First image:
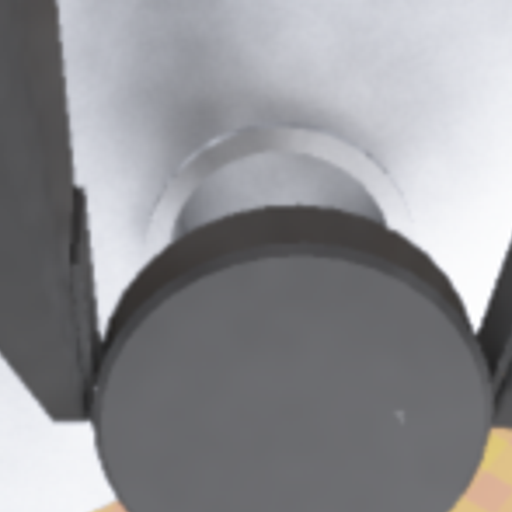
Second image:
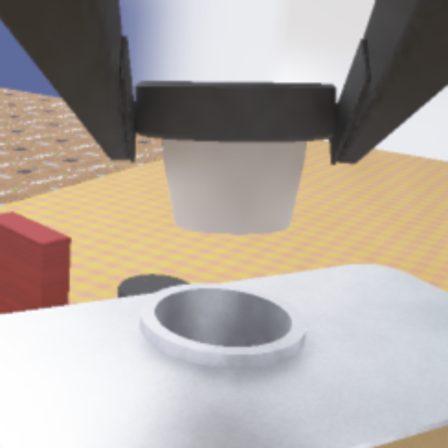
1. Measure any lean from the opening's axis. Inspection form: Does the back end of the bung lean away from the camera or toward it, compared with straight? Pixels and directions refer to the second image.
The back end leans 7.3° away from the camera.
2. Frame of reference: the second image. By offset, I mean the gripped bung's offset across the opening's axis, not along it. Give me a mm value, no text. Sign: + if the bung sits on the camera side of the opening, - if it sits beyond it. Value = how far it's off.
2.9
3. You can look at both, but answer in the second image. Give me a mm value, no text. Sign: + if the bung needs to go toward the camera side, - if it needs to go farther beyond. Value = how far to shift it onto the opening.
-2.9
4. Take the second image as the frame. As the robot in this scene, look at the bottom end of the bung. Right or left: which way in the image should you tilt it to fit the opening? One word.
left
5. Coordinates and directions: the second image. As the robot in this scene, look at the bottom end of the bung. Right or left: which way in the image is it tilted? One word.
right
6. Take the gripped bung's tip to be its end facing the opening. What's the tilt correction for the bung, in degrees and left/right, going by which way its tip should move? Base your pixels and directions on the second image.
4.0° left
